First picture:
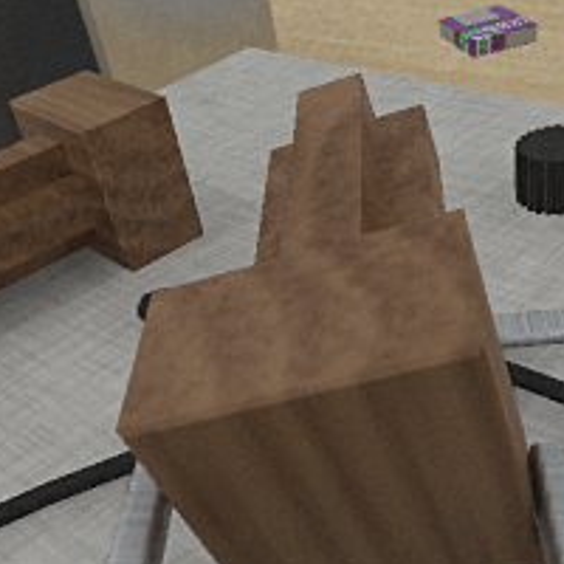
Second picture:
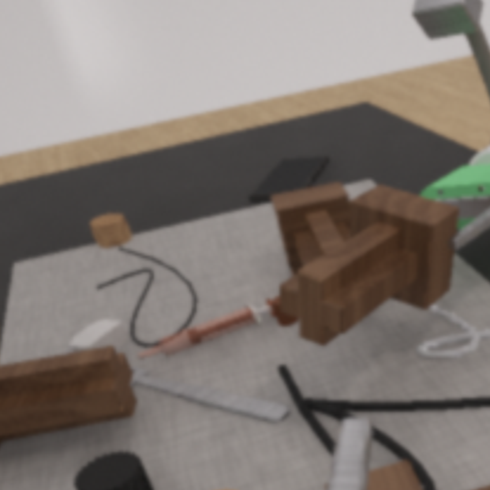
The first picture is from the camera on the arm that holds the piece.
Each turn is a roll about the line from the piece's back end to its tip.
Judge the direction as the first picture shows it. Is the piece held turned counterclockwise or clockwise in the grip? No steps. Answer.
counterclockwise
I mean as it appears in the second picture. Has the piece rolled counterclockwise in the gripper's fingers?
no
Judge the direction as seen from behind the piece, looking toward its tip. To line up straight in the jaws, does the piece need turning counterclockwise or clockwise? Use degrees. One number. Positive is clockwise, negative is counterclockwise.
18
